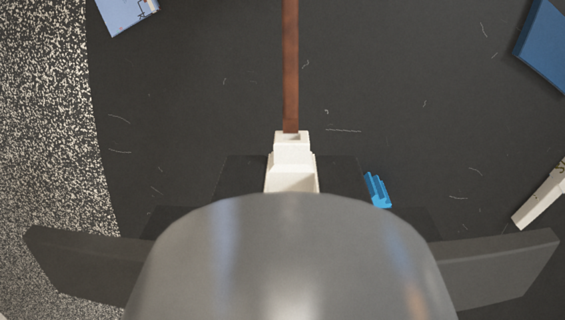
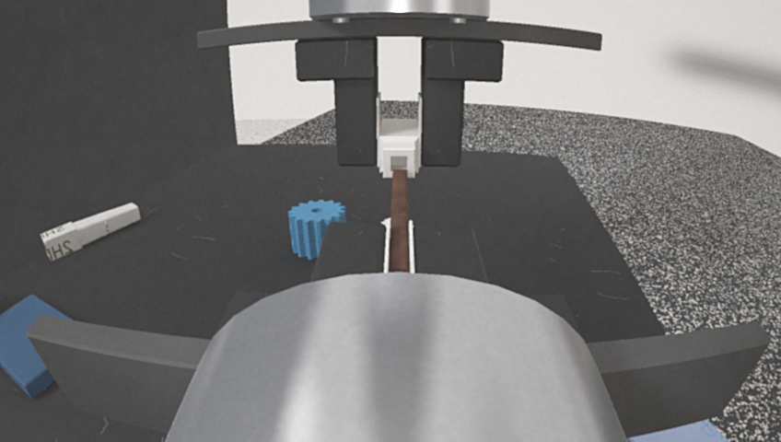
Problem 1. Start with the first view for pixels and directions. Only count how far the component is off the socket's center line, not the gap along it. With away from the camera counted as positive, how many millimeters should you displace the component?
-4.0 mm

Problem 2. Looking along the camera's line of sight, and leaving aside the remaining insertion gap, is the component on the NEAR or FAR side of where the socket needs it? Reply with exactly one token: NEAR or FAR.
FAR

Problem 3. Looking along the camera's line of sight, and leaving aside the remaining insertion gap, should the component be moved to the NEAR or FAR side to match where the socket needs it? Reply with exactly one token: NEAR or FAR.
NEAR
